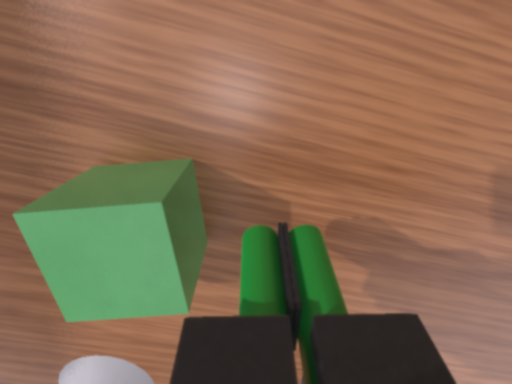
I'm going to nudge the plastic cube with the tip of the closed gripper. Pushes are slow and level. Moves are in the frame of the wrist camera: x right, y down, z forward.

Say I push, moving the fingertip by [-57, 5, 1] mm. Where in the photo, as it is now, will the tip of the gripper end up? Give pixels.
[129, 255]

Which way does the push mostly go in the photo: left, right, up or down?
left

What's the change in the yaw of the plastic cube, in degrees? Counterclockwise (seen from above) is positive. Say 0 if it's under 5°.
0
